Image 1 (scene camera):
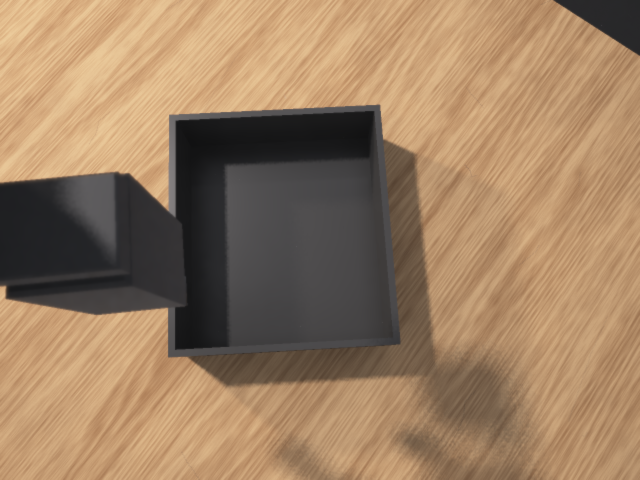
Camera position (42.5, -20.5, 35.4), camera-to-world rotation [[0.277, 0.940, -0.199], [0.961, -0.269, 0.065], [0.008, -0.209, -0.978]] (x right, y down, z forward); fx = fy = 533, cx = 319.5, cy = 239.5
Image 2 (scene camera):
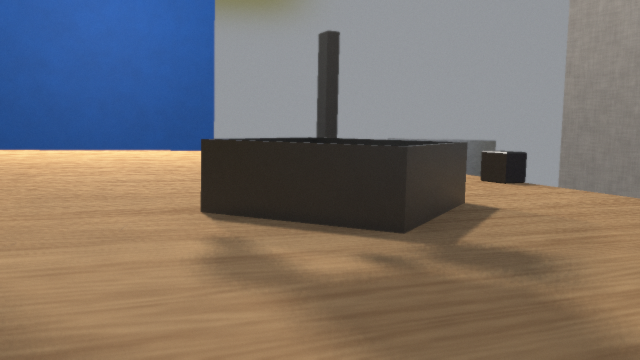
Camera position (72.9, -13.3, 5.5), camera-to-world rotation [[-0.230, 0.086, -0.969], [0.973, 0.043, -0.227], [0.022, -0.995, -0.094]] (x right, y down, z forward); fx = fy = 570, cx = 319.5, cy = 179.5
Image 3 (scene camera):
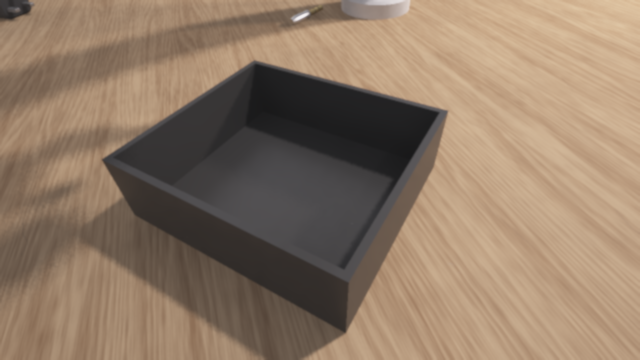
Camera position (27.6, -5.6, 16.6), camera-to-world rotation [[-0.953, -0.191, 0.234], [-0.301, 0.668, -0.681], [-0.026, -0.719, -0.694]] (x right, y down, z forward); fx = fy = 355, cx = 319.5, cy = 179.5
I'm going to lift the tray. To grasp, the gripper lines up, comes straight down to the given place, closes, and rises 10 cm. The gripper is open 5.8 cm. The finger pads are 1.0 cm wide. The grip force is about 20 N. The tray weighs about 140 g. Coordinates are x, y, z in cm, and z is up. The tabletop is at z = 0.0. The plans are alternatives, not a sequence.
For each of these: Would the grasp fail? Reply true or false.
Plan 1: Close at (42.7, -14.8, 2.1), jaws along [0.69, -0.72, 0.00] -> true
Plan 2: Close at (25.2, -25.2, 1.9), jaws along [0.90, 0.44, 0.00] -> false
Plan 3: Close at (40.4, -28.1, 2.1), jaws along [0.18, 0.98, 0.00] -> true
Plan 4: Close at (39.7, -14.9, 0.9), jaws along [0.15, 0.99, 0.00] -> false
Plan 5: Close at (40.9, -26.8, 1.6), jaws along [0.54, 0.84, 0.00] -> true
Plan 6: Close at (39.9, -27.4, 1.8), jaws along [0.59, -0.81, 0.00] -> false
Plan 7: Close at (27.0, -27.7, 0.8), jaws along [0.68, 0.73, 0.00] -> true
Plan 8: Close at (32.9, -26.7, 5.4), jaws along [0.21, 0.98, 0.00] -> true
